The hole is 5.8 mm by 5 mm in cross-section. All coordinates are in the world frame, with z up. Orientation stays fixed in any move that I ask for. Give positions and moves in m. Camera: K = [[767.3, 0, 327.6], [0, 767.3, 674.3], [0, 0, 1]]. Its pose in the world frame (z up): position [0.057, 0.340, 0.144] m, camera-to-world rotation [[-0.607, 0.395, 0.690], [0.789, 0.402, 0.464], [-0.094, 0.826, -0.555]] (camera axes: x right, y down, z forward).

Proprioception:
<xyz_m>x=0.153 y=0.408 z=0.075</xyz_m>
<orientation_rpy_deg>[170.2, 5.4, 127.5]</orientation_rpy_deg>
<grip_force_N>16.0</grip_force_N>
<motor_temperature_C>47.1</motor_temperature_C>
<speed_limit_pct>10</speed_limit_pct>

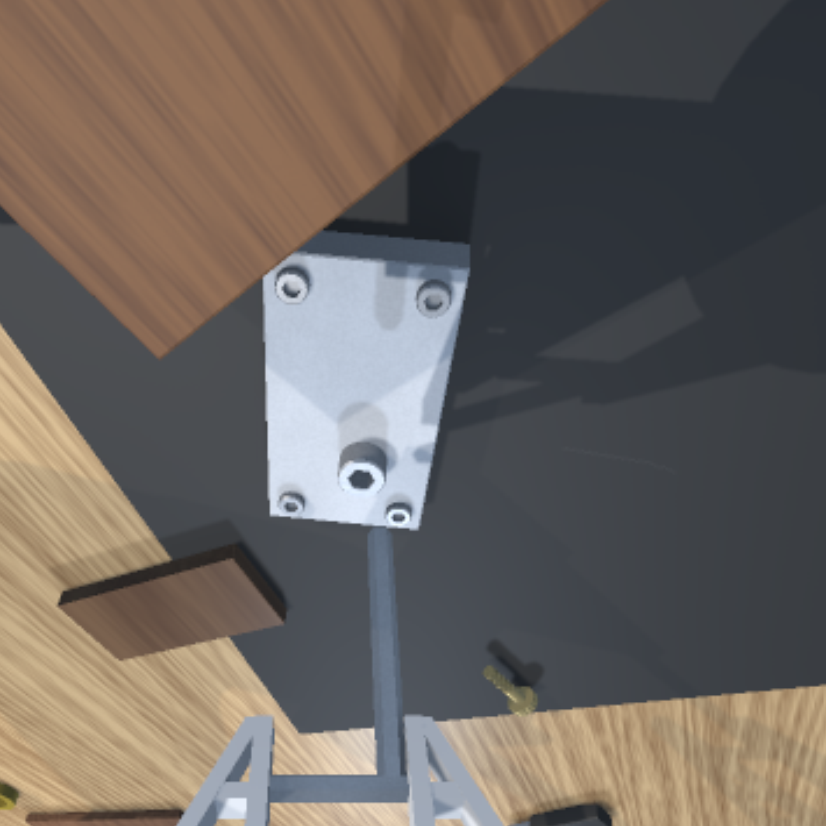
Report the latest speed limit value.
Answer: 10%
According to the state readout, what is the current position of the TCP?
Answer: x=0.153 y=0.408 z=0.075
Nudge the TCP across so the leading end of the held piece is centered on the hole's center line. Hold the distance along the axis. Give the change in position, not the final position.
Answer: x=0.002 y=-0.005 z=0.000
